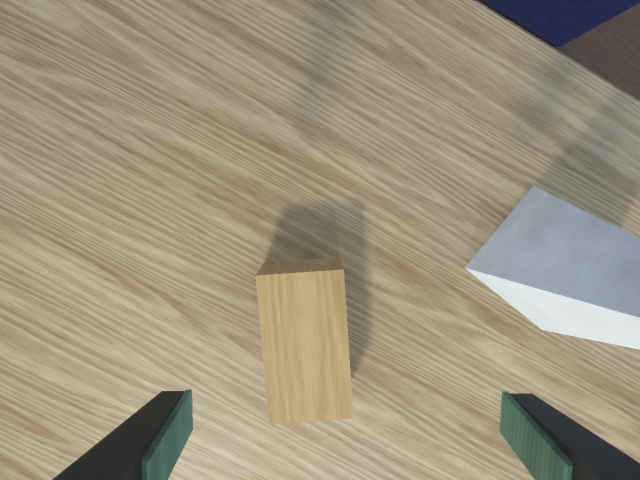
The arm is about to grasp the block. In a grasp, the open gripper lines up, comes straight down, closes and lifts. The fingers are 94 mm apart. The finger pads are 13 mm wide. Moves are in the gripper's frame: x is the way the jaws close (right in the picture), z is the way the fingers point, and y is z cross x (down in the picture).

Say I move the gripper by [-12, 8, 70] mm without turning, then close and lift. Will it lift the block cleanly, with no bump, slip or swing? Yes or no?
No

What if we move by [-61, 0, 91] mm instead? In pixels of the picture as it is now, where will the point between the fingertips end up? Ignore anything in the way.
[214, 319]

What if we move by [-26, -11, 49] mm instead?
[275, 324]
